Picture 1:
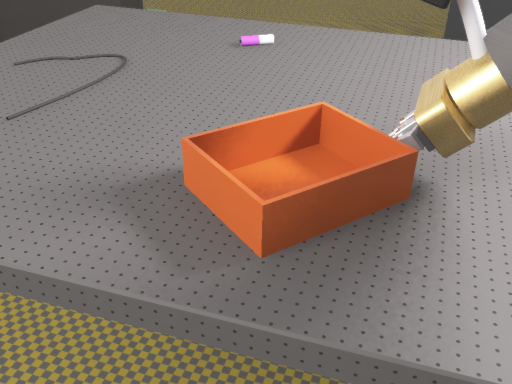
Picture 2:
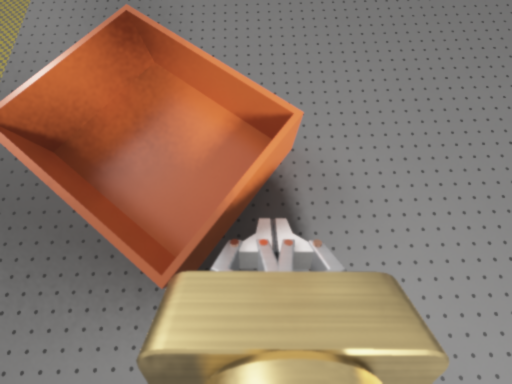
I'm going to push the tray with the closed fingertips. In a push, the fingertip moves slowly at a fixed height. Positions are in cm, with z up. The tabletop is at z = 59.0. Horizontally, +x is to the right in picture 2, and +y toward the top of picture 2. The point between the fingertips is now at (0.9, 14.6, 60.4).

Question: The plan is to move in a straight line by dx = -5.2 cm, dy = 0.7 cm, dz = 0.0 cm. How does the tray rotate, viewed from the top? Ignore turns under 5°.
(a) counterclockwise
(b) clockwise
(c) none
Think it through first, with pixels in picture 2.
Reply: The push goes from (272, 226) to (192, 216).
In picture 2, it goes mostly left.
The center of mass is at (162, 141).
The push's line passes below the center of mass.
Pushing left, below the center of mass, turns it clockwise.
Answer: b
